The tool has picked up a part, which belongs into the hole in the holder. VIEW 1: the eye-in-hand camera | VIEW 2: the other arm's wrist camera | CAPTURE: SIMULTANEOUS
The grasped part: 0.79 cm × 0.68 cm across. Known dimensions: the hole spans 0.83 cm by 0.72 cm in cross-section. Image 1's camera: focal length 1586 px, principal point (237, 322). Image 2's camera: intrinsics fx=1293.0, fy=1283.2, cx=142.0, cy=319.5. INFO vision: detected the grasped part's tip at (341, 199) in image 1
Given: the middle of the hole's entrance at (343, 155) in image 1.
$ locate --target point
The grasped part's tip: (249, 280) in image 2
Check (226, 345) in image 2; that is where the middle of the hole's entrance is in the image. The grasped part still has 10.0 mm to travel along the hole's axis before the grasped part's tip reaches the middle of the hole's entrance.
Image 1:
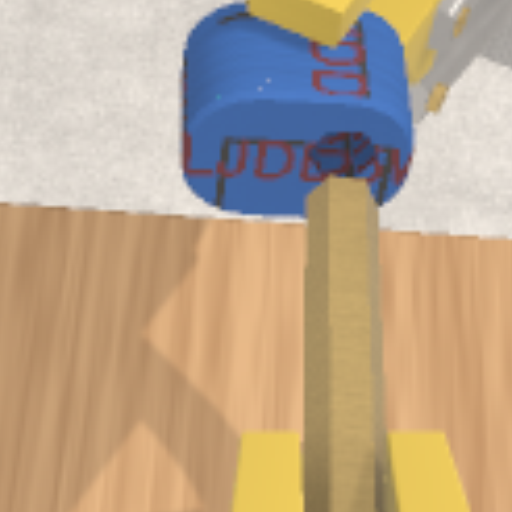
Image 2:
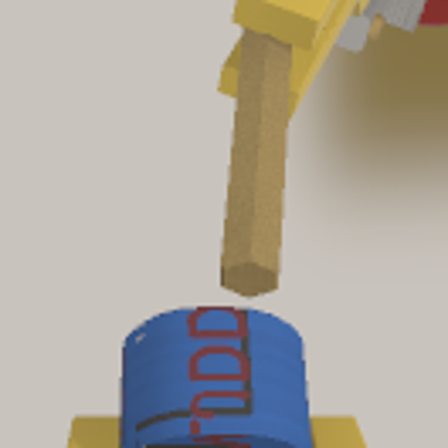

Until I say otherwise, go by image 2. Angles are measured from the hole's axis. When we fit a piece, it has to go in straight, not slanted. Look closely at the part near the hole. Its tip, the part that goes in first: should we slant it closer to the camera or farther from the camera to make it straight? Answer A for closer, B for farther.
B

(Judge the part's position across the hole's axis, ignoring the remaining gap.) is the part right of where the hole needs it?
yes

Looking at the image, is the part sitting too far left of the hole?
No

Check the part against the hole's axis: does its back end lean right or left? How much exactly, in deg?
Right, 6 degrees

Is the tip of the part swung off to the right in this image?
No.

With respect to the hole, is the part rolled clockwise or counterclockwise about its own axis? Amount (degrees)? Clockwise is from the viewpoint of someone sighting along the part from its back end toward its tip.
Clockwise, 2 degrees

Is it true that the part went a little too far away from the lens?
Yes

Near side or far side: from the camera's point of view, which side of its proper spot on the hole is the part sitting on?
Far side
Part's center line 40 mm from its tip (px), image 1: (345, 483)
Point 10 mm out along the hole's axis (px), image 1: (348, 219)
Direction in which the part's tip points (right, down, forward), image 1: [0.04, -0.70, 0.71]
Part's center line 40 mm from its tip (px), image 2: (266, 57)
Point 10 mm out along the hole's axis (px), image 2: (223, 273)
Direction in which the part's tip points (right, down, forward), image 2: [-0.11, 0.78, -0.62]
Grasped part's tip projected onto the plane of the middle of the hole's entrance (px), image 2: (253, 351)
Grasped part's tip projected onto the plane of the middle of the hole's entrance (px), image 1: (336, 134)

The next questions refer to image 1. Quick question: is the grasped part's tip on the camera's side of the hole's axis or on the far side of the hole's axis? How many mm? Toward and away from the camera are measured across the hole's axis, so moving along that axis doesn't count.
Camera's side, 3 mm

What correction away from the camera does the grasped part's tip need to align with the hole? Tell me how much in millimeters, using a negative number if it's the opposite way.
3
